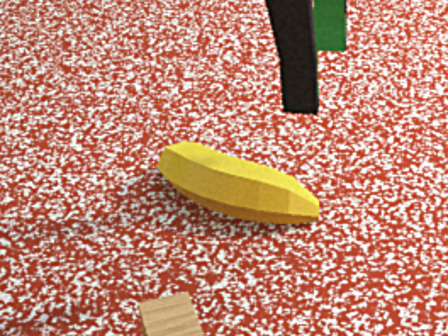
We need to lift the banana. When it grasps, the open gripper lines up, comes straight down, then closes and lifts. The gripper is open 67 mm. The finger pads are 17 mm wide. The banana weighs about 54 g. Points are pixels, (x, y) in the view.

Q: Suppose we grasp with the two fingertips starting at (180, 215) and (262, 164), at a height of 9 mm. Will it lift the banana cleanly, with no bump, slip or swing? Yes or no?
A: Yes
